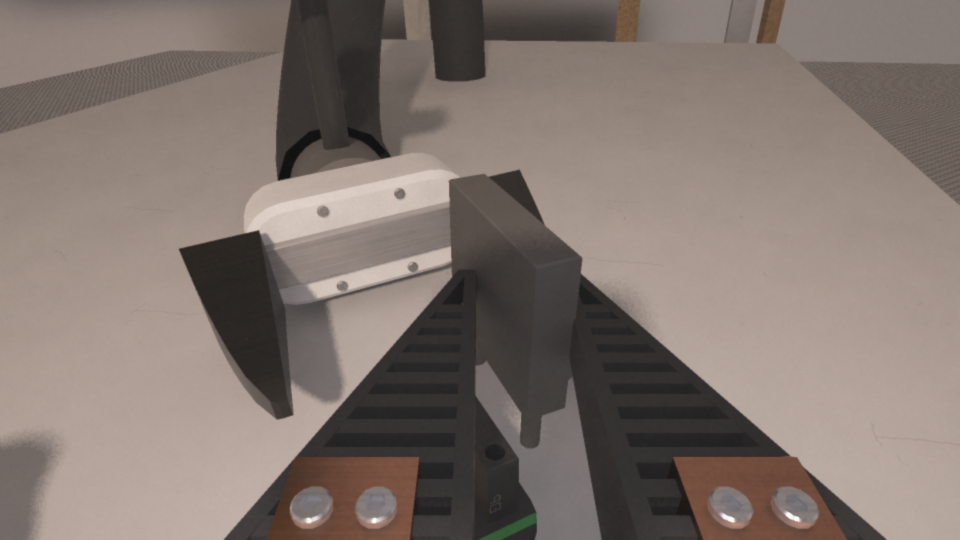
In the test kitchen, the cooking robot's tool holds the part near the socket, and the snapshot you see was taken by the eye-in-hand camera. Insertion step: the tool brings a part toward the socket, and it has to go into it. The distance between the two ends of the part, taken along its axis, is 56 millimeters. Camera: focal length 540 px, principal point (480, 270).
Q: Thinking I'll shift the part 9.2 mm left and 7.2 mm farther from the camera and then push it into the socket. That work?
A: Not yet. Roll the part 2° counterclockwise, as seen from its tail end. Then make that move, and slide it straight in.
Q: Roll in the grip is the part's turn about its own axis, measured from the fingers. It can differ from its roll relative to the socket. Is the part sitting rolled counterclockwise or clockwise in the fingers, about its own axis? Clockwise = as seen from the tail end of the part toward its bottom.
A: counterclockwise
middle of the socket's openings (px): (469, 412)
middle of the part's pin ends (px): (501, 398)
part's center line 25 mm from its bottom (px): (503, 325)
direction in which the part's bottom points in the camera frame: [0.00, 0.85, 0.53]
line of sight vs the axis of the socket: 44°
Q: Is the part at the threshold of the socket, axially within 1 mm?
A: no
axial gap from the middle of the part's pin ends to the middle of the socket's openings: 12.2 mm
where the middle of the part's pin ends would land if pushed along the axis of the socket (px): (501, 429)
